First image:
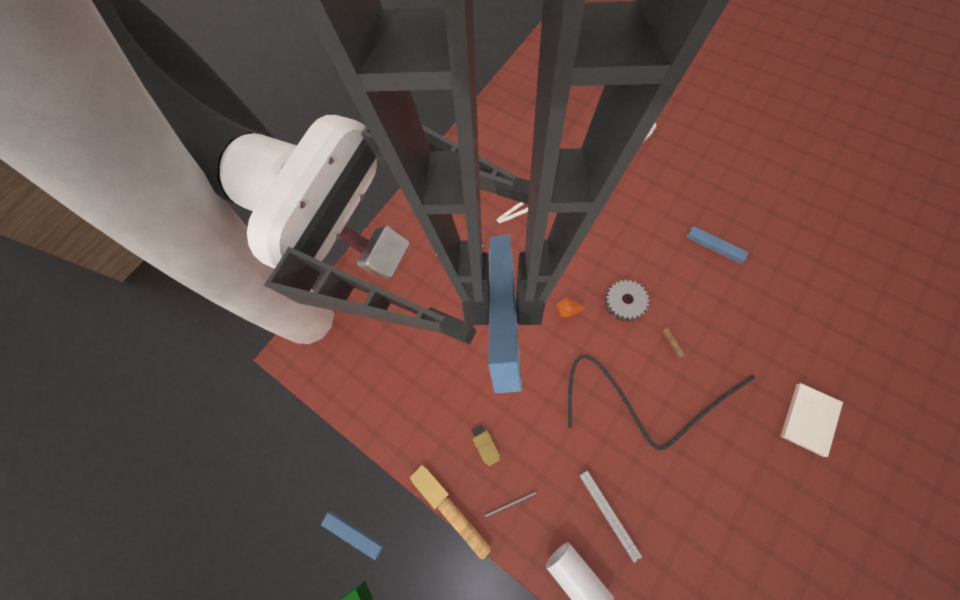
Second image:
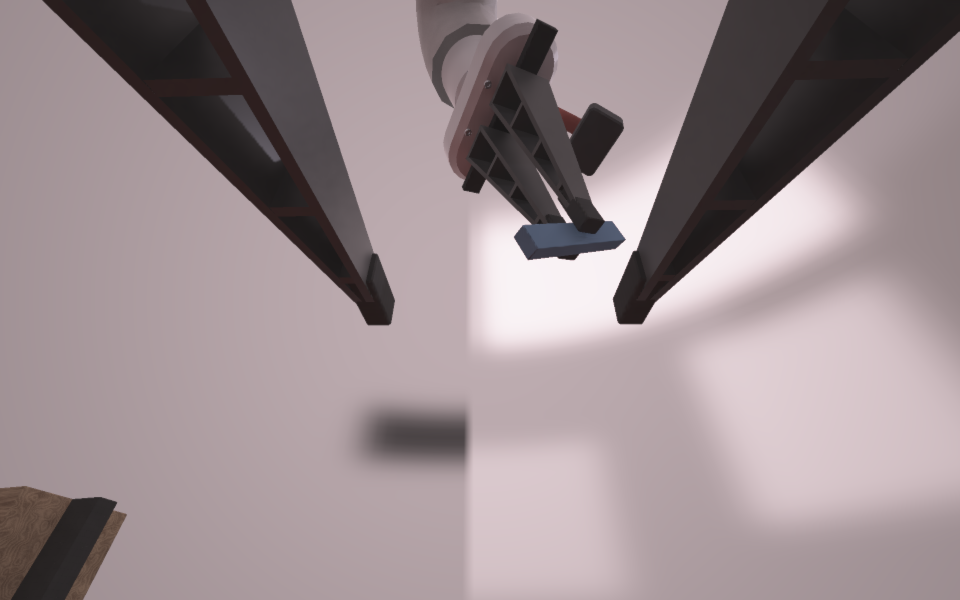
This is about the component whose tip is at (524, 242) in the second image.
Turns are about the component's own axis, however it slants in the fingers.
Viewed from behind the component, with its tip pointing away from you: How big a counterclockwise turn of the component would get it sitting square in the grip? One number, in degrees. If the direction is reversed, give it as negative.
-7

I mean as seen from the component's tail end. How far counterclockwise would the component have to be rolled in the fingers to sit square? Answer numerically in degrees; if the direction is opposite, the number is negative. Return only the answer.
-7

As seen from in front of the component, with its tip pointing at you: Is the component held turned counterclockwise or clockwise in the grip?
clockwise
